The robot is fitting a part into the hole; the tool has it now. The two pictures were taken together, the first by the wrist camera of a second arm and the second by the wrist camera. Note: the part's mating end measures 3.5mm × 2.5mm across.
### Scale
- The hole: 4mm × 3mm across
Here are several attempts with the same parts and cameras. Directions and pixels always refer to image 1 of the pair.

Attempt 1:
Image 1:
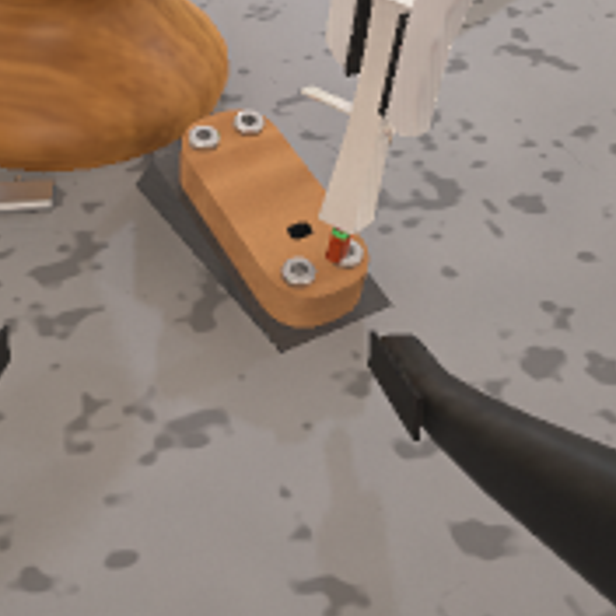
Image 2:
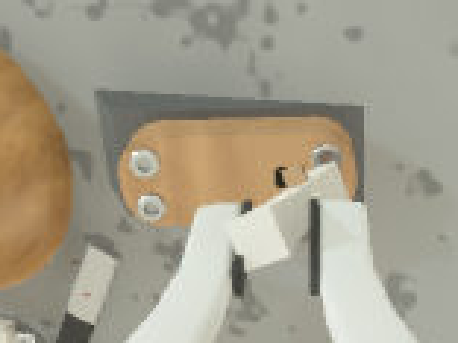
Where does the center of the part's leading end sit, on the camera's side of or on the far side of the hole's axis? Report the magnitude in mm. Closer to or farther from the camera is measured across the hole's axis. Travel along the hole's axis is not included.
6.8 mm to the camera's side
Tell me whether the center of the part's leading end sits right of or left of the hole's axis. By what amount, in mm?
6.7 mm right

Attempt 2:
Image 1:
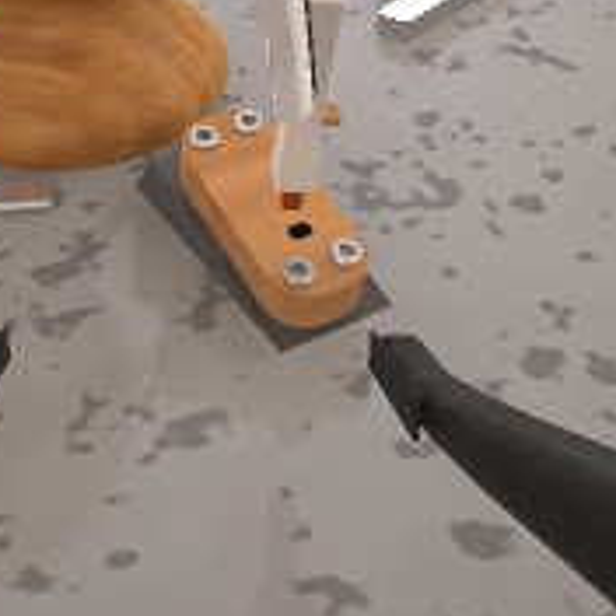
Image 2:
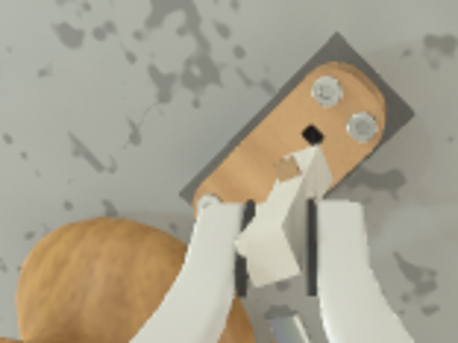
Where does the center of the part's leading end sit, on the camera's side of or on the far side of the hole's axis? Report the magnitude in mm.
1.0 mm to the camera's side
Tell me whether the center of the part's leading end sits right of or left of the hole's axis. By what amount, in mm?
2.2 mm left

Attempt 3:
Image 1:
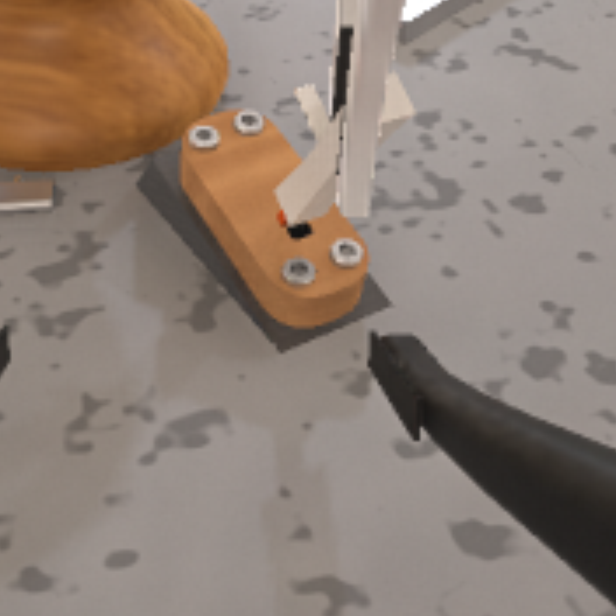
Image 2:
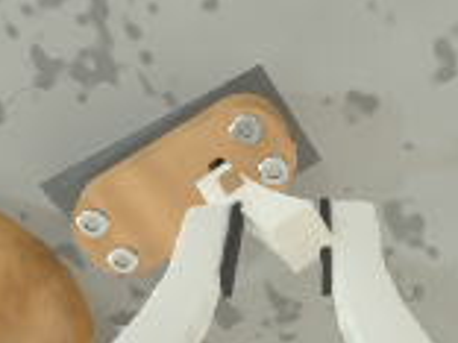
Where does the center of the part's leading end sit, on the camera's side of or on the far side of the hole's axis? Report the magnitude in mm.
1.7 mm to the far side
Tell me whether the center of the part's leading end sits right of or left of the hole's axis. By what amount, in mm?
2.5 mm left

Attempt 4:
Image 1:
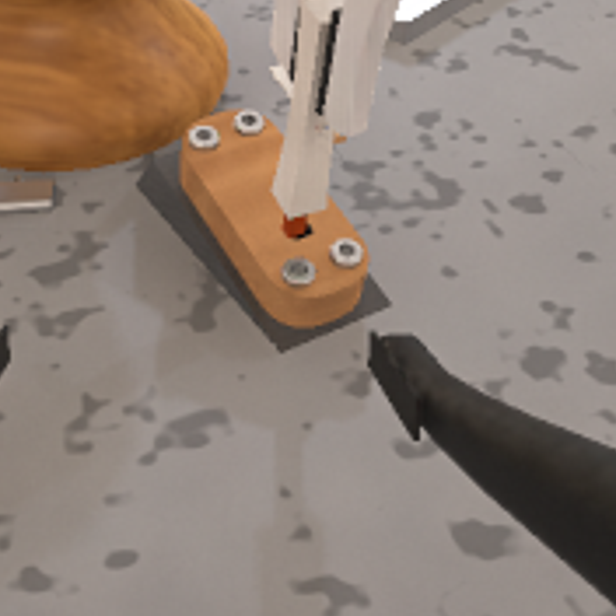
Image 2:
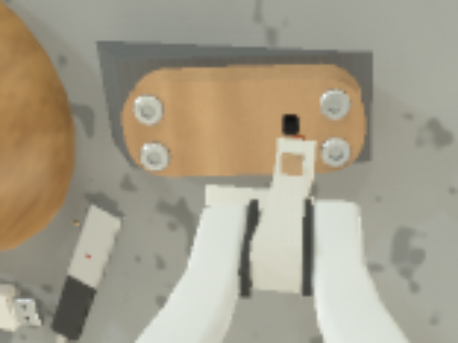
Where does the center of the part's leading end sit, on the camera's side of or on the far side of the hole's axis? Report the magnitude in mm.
2.7 mm to the camera's side
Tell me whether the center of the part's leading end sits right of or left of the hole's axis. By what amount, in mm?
1.1 mm left
